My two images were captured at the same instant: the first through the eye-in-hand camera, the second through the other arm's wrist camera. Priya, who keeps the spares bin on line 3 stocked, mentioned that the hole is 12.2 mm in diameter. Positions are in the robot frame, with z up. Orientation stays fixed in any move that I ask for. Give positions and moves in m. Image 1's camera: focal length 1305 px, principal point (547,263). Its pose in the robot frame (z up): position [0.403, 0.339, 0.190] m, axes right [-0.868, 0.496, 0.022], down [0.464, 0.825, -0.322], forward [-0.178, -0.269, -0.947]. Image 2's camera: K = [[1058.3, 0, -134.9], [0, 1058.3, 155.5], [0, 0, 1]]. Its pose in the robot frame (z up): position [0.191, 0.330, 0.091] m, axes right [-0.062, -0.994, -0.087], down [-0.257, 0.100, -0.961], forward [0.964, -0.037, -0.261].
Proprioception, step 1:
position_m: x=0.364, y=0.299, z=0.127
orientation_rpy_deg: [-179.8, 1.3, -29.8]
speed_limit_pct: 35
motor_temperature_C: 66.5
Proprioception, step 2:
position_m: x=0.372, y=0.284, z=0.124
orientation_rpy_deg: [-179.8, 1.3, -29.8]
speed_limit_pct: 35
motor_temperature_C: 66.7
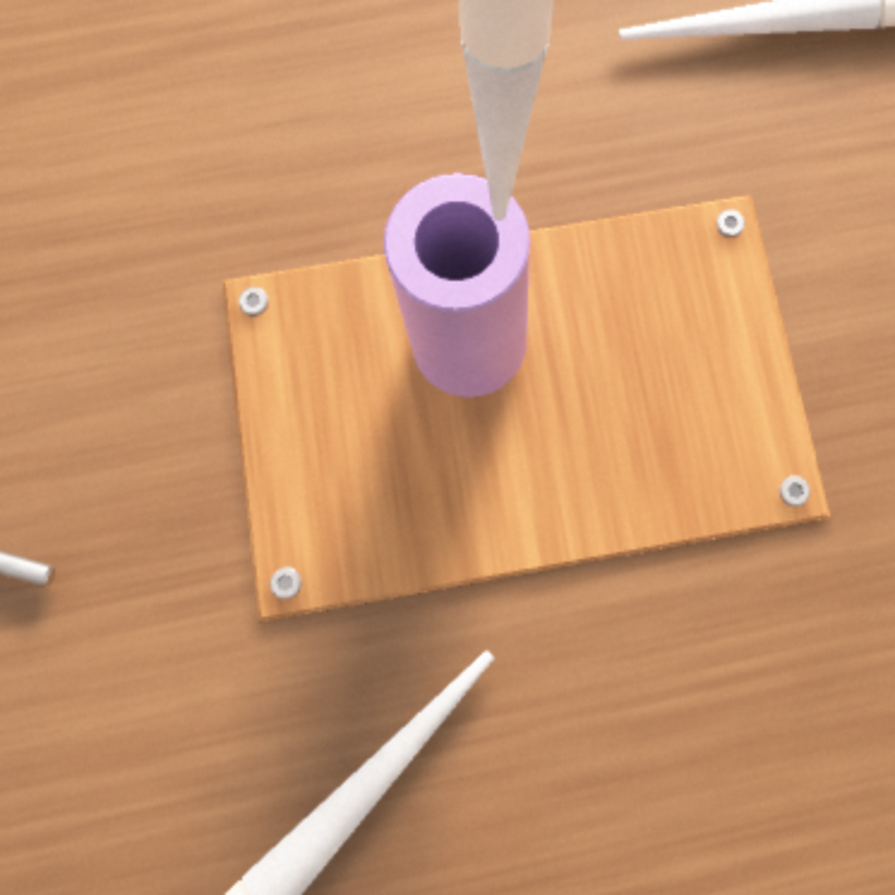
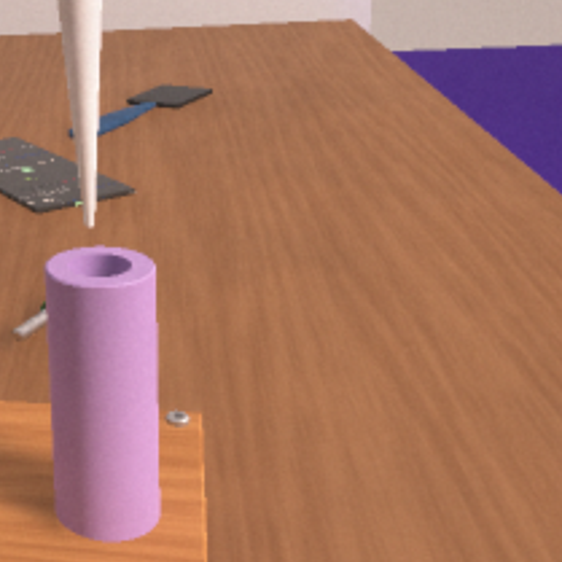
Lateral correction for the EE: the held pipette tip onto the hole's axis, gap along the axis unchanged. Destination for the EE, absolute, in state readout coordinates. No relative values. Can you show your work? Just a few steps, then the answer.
Now at x=0.372, y=0.284, z=0.124
Move by x=0.005, y=-0.003, z=0.000
x: 0.372 + 0.005 = 0.377
y: 0.284 - 0.003 = 0.281
z: 0.124 + 0.000 = 0.124
Final answer: x=0.377, y=0.281, z=0.124
